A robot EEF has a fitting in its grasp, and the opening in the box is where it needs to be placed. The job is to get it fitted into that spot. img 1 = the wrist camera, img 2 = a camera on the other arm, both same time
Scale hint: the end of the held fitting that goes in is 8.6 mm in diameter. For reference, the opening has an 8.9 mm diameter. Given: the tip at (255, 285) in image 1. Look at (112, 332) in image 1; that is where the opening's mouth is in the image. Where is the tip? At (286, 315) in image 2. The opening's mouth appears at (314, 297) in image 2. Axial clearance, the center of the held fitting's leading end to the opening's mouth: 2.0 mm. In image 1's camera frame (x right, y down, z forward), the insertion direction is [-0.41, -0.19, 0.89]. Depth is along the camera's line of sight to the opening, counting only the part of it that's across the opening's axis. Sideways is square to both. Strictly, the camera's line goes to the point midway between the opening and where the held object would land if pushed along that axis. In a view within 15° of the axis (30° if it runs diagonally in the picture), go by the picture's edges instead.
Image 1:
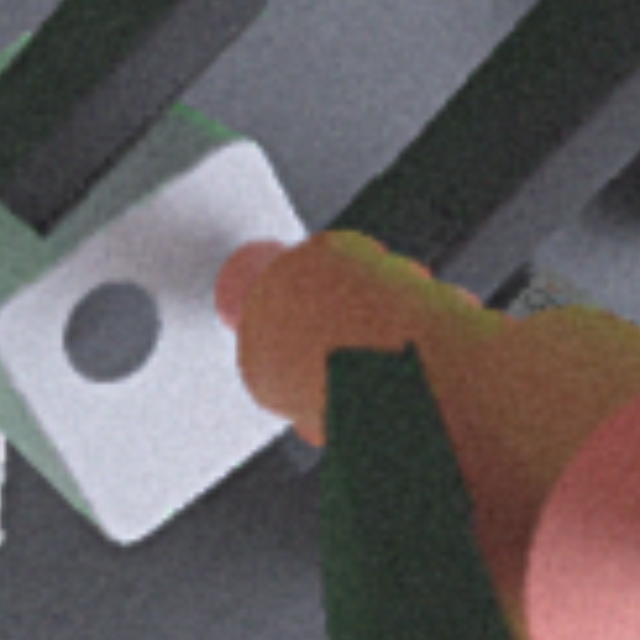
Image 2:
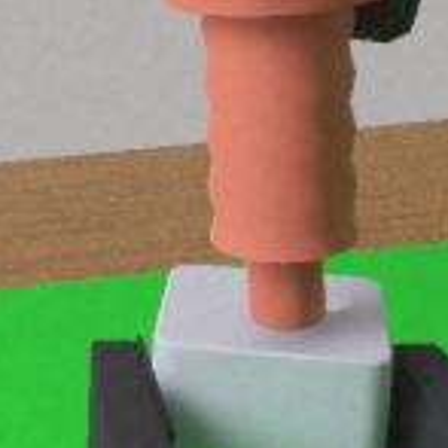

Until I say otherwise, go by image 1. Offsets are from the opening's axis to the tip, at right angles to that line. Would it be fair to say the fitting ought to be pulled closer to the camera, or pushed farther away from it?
pulled
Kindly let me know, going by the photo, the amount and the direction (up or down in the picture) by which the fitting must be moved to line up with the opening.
Down, 10.0 mm
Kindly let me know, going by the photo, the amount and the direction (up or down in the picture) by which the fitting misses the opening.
Up, 10.0 mm
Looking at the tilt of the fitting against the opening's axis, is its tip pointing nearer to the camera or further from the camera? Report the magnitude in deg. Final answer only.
Nearer, 6°
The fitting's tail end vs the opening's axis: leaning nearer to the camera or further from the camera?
Further
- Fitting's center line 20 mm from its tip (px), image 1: (397, 373)
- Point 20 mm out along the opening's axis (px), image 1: (221, 417)
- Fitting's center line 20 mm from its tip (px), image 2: (280, 146)
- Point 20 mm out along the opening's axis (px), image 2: (326, 137)
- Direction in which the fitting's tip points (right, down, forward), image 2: [0.10, 0.95, 0.28]
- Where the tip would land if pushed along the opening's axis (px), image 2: (285, 331)
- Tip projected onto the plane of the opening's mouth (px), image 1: (244, 278)
